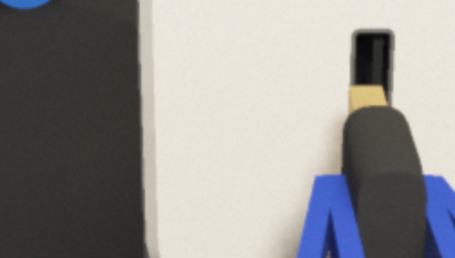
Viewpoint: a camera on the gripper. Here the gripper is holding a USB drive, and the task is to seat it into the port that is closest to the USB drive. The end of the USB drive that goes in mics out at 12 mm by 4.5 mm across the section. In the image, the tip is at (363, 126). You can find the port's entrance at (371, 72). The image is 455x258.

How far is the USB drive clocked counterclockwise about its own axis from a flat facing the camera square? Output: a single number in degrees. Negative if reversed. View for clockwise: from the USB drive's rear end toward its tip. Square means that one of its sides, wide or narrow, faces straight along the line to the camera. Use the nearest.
-14.8
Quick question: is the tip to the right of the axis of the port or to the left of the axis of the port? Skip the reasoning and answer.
left
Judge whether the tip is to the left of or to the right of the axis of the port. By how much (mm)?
left, 3.0 mm
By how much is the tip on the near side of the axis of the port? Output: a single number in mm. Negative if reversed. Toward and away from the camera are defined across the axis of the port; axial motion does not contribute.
-1.1
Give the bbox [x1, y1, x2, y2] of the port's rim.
[352, 32, 390, 112]
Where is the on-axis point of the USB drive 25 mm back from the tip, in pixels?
(386, 218)
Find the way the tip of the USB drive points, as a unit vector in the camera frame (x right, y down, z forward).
[0.00, -0.35, 0.94]
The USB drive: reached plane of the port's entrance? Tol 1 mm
no
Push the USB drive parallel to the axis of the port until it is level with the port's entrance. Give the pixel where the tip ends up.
(353, 84)
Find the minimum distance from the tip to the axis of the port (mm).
3.2 mm
